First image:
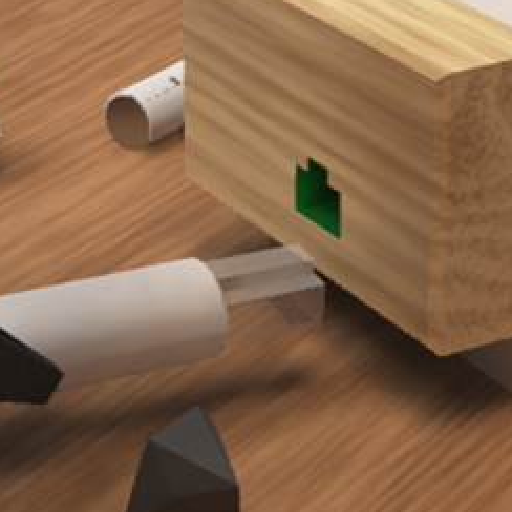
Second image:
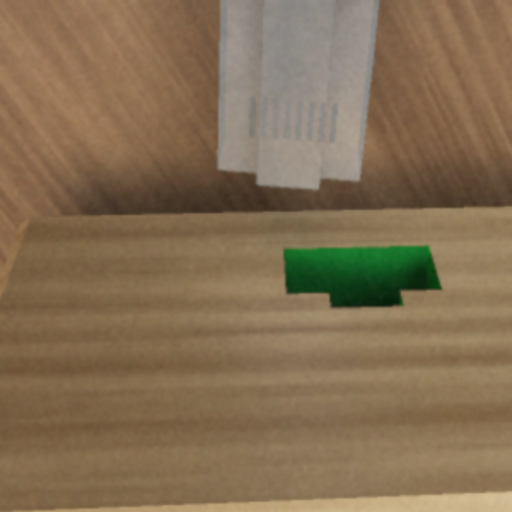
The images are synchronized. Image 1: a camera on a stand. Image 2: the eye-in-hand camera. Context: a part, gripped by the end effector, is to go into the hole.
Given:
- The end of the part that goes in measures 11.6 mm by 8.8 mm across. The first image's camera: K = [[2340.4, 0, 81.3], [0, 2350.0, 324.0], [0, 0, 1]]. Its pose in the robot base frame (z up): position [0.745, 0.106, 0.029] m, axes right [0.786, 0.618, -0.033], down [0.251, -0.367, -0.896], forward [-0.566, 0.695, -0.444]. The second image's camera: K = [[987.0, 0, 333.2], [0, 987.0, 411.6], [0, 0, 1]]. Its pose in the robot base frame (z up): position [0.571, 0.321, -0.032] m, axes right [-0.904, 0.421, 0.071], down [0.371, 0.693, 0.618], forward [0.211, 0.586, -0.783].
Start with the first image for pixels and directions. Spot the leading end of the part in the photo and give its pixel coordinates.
(305, 286)

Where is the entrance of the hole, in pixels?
(317, 201)

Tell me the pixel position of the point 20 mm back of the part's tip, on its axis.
(173, 313)

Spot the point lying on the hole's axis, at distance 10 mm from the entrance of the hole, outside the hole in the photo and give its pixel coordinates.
(255, 216)

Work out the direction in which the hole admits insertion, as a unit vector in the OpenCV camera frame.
[0.90, -0.22, 0.38]

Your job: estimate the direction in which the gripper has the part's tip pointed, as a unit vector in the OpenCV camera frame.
[0.93, -0.19, 0.32]

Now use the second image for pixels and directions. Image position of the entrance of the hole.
(360, 268)

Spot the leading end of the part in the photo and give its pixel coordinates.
(290, 160)

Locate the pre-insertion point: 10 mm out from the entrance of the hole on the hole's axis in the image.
(364, 150)

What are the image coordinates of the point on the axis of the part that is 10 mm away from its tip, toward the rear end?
(297, 40)

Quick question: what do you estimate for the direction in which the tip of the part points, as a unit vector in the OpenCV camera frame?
[-0.09, 0.78, 0.61]

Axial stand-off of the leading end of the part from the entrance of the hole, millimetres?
5.0 mm

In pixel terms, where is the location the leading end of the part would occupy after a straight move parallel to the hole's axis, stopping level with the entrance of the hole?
(291, 214)

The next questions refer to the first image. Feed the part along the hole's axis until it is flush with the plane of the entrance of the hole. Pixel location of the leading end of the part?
(336, 278)

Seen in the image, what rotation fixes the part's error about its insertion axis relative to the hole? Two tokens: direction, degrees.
anticlockwise 4.1

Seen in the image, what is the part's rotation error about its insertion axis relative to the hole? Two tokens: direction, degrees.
clockwise 4.1

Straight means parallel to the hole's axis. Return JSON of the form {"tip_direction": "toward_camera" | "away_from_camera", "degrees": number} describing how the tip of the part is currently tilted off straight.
{"tip_direction": "toward_camera", "degrees": 3.7}

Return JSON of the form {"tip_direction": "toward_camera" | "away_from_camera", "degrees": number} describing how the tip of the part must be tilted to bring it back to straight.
{"tip_direction": "away_from_camera", "degrees": 3.7}

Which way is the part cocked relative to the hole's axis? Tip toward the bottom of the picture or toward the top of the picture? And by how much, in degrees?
2.1° down

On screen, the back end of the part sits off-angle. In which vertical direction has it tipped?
Up

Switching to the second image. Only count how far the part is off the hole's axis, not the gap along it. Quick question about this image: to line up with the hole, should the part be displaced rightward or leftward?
It should be displaced rightward.

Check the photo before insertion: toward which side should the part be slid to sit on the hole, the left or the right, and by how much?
The right, 5.8 mm
